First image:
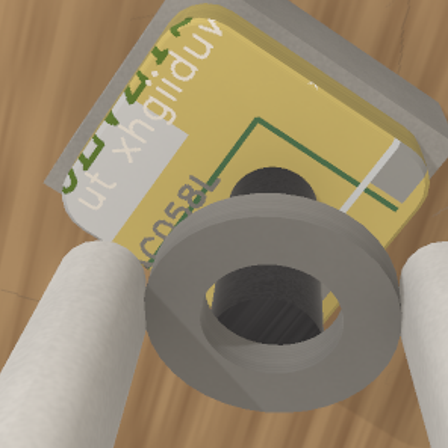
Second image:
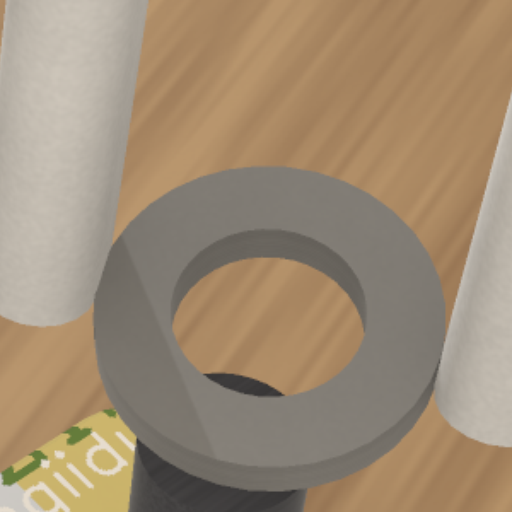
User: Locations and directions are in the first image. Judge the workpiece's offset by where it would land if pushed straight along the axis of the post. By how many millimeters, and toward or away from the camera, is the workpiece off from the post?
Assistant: 11.1 mm toward the camera.
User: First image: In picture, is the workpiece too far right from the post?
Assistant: Yes
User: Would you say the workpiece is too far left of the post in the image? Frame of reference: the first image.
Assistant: No
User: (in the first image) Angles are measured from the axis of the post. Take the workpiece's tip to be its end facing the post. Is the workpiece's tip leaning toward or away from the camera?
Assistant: It's leaning toward the camera.
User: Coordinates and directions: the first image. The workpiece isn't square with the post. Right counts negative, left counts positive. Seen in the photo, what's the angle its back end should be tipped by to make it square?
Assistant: -2.1°
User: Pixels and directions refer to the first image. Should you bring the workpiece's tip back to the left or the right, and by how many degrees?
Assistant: The left, 2.1°
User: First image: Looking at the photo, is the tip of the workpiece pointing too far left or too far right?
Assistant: It's pointing too far right.
